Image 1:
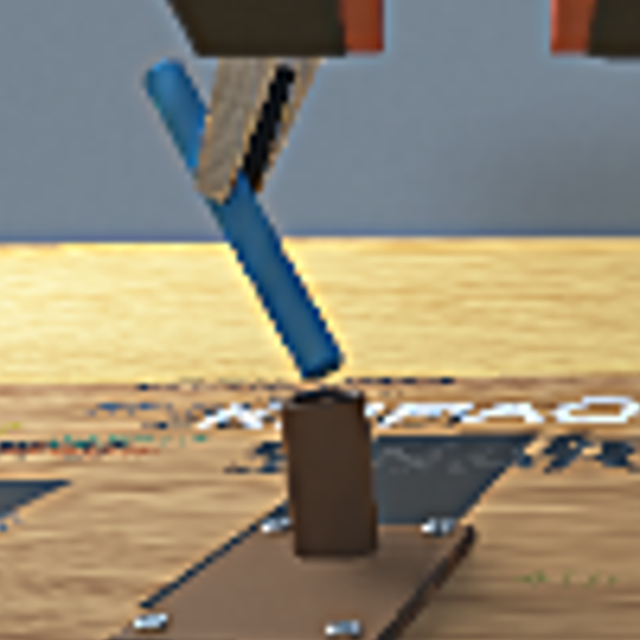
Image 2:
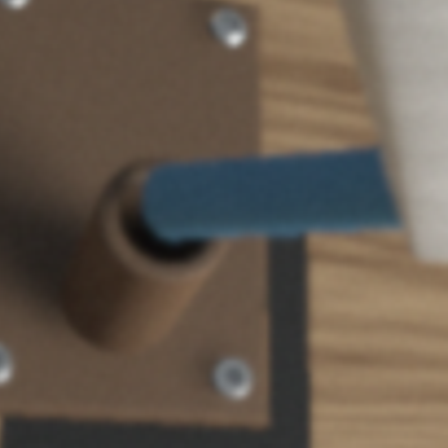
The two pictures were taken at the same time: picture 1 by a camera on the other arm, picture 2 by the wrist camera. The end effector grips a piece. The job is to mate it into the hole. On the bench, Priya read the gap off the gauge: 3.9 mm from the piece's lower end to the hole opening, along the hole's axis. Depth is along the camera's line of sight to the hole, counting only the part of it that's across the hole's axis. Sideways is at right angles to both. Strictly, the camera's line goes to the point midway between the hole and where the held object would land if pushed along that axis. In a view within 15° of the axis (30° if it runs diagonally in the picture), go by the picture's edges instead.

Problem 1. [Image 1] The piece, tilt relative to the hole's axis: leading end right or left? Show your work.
Leading end at (326,372)
50 mm back along its center line: (196,136)
If it were straight, that would be at (303,72)
The difference has a component of 116.2 px left
At about 5.82 px/mm, that's 116.2 / 5.82 = 20.0 mm
Its back end leans asin(20.0 / 50) = 24° that way, so its leading end points right
=> Right

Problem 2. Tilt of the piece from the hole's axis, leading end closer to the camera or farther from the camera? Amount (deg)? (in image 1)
Closer, 27°
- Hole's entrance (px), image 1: (322,395)
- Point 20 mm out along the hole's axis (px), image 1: (313,277)
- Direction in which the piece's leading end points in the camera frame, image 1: [0.49, 0.83, -0.25]
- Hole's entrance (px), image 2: (166,217)
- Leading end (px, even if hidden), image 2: (165,201)
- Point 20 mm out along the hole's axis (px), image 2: (211,136)
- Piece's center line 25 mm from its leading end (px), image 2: (343,190)
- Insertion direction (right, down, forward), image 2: [-0.40, 0.33, 0.85]
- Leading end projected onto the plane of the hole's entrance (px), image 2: (157,215)
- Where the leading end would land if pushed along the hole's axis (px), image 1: (328,395)
